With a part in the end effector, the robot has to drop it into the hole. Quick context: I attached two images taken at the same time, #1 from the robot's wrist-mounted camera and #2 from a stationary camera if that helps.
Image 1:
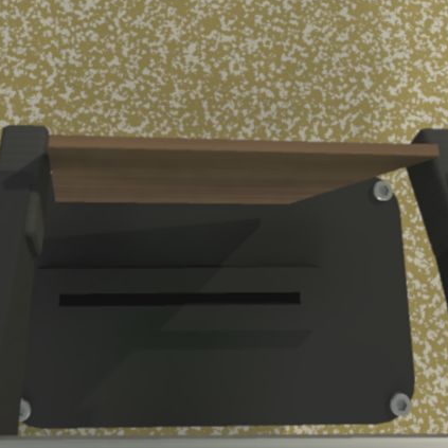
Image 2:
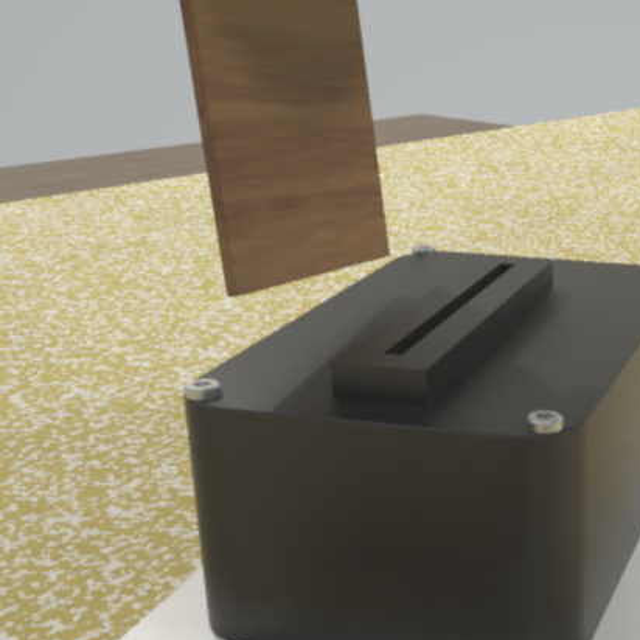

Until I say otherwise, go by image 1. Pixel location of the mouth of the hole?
[180, 299]
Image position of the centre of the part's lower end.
[174, 199]
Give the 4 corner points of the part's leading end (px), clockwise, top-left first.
[58, 193], [284, 196], [285, 204], [58, 201]
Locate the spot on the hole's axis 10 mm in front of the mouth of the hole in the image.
[183, 306]
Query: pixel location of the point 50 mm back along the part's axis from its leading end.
[220, 168]
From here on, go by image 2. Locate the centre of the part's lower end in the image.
[318, 274]
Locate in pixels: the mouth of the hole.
[457, 303]
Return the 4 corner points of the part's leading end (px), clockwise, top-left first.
[229, 296], [380, 257], [389, 256], [240, 296]
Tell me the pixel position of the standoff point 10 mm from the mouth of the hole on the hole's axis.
[455, 251]
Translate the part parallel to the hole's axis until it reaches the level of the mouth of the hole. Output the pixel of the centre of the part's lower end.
[320, 294]
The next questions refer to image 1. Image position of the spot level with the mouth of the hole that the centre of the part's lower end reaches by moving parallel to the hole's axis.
[174, 198]
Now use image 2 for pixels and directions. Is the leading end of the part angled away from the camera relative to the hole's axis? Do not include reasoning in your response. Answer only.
No
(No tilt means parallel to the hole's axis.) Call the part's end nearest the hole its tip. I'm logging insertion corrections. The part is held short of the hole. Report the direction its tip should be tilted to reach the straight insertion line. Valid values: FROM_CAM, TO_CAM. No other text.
FROM_CAM
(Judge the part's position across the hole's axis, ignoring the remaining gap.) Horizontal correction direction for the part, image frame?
right
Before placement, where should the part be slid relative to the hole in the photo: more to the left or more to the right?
It should be slid more to the right.
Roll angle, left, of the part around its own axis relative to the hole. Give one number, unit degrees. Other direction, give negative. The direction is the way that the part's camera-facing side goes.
0
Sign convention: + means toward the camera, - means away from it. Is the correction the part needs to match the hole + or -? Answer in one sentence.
The correction is +.
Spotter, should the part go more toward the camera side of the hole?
Yes
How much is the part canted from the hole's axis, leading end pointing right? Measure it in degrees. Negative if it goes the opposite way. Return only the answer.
+5
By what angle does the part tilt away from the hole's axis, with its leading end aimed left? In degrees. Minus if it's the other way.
-5
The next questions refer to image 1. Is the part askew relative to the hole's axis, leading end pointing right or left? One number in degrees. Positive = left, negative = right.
+7
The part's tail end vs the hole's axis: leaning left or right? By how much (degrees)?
Right, 7°
